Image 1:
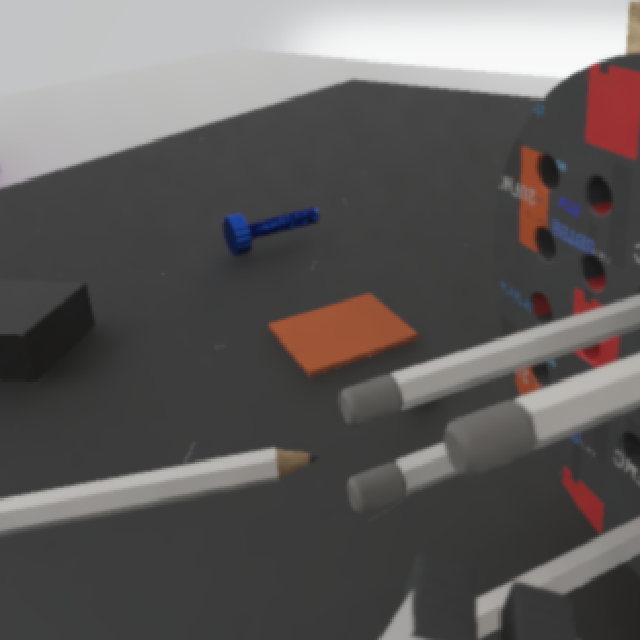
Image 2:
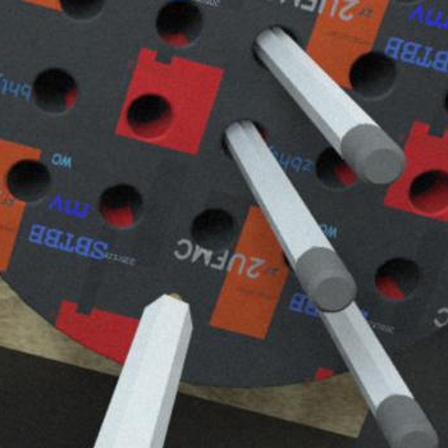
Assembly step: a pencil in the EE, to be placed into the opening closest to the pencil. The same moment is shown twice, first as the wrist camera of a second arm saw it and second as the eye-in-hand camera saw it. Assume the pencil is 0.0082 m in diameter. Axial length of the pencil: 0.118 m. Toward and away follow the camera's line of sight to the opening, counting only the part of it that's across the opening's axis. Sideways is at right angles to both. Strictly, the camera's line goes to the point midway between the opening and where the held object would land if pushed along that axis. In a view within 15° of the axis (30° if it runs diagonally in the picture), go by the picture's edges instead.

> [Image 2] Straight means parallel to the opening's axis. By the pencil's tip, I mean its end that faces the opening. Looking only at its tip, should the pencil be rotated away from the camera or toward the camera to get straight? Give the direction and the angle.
Toward the camera, 7.4°
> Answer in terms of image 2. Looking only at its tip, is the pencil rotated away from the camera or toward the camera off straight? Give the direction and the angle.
Away from the camera, 7.4°
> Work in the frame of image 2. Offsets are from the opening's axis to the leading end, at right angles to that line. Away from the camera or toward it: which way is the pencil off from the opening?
away
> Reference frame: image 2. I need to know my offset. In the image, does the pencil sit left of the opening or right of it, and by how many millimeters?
Left of it, 5.7 mm
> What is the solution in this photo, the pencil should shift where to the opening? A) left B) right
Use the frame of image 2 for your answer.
B
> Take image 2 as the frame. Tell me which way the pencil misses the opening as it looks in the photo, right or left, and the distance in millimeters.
Left, 5.7 millimeters
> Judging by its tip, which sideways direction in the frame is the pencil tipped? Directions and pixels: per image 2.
Right
